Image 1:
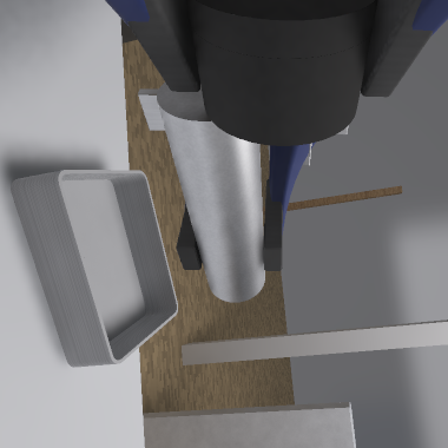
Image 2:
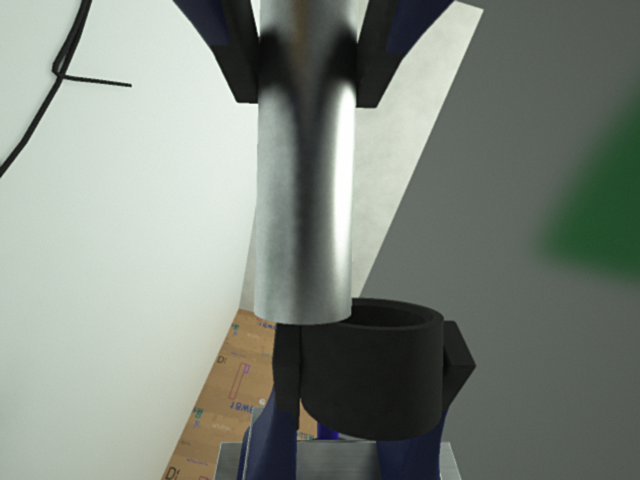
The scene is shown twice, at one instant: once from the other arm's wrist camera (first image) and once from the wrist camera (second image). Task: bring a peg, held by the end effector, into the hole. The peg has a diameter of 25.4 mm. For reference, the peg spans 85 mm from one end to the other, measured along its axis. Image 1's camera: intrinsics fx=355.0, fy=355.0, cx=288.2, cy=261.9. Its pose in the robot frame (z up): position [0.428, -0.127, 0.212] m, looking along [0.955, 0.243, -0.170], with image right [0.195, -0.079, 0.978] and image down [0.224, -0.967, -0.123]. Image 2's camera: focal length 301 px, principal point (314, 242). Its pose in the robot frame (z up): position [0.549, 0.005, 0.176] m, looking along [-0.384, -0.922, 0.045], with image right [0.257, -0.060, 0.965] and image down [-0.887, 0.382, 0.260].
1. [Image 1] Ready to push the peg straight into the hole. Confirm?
Not yet. Move the peg 18.2 mm to the right and 5.2 mm nearer to the camera. Then guide it straight in.
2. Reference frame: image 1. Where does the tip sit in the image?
(207, 92)
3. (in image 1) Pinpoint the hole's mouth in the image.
(281, 100)
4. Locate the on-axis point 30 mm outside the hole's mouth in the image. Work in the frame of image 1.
(279, 191)
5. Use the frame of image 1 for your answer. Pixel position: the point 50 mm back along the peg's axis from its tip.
(228, 225)
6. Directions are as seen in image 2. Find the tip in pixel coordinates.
(302, 310)
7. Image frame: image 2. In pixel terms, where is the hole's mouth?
(369, 310)
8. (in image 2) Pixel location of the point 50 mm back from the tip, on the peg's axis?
(306, 121)
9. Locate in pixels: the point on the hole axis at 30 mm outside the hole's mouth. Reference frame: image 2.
(372, 202)
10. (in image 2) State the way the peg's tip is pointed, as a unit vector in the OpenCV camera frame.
[-0.02, 1.00, 0.01]
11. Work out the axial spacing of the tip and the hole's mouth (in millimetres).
0.3 mm
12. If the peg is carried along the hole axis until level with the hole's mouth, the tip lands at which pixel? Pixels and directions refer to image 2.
(302, 311)
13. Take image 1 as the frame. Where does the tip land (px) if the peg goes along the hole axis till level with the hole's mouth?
(207, 91)
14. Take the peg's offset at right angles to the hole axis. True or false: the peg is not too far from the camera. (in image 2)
True
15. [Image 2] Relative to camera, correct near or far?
Far
